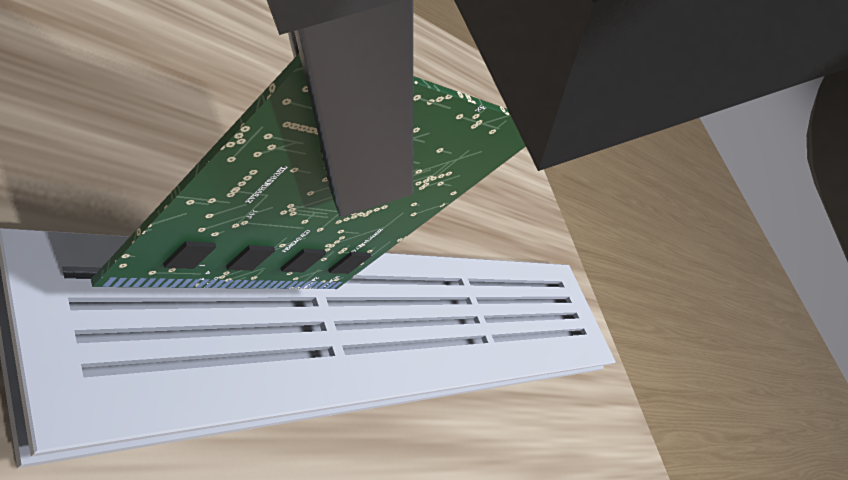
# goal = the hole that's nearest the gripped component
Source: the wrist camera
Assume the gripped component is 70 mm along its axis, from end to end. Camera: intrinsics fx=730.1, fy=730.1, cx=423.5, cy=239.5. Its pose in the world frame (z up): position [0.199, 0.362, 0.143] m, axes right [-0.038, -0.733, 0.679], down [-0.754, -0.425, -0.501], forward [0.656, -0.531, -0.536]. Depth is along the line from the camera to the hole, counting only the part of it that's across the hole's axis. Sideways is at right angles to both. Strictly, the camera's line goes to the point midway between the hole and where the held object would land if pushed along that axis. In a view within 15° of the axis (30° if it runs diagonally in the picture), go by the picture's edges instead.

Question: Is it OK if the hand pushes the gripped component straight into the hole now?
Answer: Yes. It's lined up and straight, so guide it straight in.
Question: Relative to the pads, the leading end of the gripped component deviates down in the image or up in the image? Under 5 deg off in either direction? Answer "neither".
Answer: neither
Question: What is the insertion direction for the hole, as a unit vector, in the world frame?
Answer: [0.00, 0.00, -1.00]
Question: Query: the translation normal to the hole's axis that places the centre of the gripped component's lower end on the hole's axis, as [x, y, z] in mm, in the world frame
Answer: [0.0, 0.0, 0.0]
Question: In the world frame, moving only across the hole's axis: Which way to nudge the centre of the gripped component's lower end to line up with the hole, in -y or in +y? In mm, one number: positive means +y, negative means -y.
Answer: 0.0
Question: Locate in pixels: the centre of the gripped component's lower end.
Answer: (231, 285)
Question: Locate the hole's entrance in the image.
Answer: (211, 302)
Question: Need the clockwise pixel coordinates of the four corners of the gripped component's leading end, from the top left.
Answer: (95, 280), (331, 283), (333, 289), (97, 287)
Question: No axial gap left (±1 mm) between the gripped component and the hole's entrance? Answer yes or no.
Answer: no
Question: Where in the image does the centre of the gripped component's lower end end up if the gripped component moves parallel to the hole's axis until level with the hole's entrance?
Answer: (211, 302)
